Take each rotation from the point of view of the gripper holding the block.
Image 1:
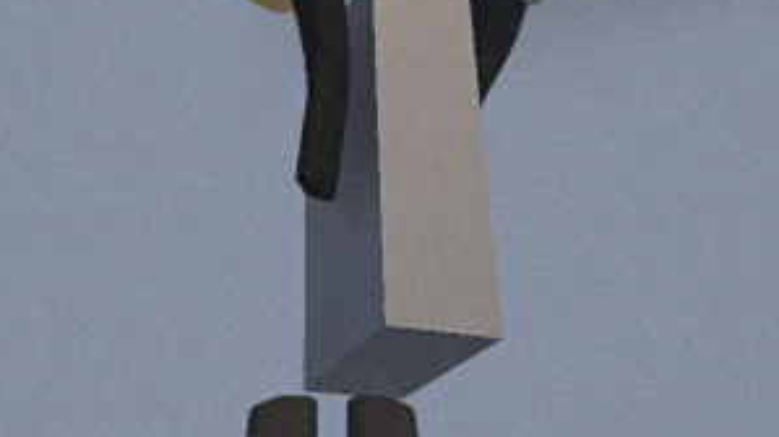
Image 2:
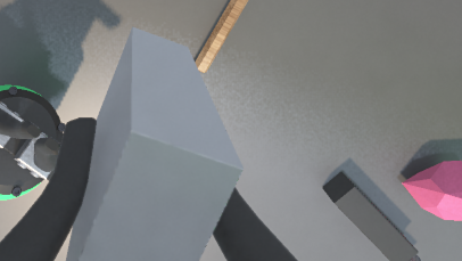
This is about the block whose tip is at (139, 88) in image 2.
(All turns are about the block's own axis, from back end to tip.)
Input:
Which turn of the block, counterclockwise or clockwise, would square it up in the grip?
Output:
counterclockwise
